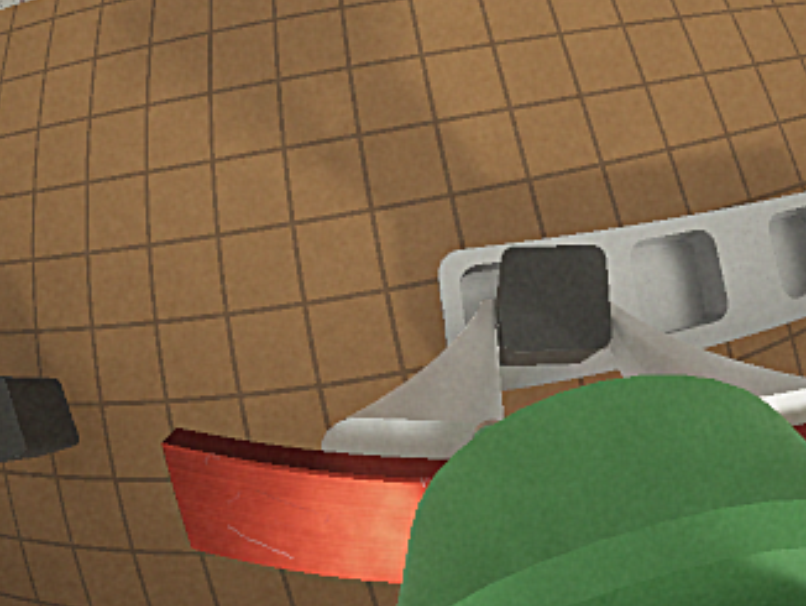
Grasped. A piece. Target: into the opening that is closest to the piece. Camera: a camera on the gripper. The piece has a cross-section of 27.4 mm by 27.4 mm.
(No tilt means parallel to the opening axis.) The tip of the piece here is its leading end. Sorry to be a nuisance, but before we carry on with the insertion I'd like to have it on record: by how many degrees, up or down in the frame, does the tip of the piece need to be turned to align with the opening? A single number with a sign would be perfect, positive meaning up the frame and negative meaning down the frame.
+8°
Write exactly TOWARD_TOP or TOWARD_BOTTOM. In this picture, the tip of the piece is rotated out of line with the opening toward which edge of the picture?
TOWARD_BOTTOM
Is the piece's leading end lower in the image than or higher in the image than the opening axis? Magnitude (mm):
3.4 mm lower
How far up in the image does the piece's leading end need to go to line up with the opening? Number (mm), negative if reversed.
+3.4
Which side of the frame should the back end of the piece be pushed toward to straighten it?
Right
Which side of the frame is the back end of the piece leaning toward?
Left
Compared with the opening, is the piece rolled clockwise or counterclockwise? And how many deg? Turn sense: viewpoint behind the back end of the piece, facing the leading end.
8° clockwise
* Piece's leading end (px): (542, 321)
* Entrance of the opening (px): (516, 311)
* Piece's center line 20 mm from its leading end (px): (549, 308)
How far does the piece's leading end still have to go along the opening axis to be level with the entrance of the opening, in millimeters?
Unclear when looking along the axis: probably 0 to 10 mm. A side view would help.
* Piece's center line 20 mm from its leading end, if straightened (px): (555, 317)
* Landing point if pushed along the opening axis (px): (540, 321)
